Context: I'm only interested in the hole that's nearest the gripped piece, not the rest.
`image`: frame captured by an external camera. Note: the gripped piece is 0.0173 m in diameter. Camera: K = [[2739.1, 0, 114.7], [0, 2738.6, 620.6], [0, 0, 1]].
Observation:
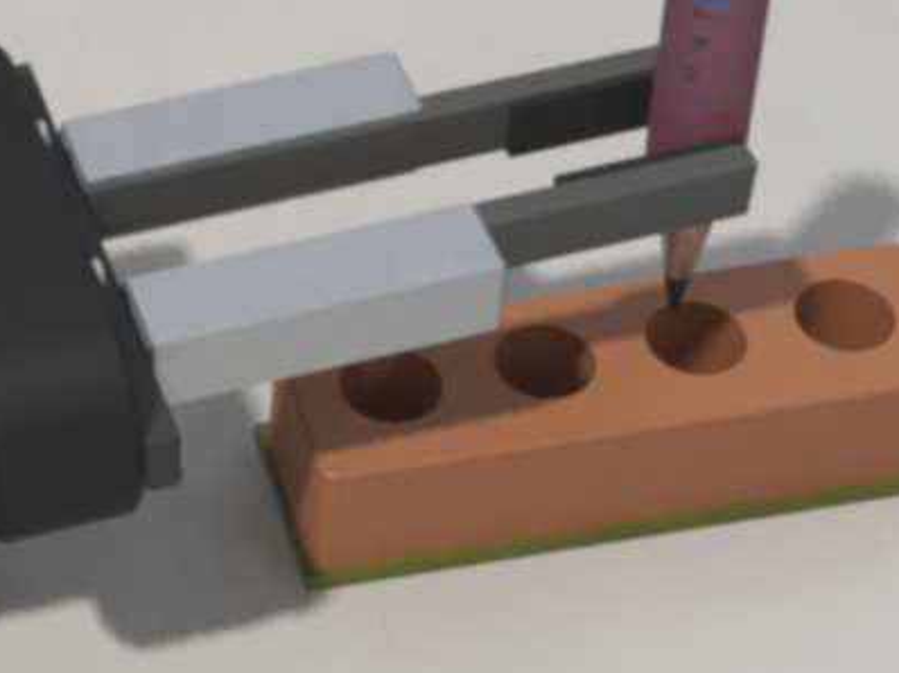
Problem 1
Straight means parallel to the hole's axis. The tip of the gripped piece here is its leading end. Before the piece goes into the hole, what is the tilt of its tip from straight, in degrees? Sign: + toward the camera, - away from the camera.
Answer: +6.3°
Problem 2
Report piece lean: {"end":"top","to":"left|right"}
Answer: {"end":"top","to":"left"}
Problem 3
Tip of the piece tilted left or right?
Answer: Right
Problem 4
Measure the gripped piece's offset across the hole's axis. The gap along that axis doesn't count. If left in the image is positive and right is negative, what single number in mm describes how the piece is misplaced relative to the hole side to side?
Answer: +5.3 mm
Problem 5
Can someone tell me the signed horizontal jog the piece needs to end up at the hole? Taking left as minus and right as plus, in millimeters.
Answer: +5.3 mm
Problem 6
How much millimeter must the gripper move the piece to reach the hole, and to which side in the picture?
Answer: 5.3 mm to the right
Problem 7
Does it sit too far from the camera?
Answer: Yes.
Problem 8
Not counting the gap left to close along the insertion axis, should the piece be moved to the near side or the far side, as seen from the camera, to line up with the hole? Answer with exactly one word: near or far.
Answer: near
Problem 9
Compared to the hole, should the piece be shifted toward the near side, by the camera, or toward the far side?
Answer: Toward the near side, 3.4 mm.
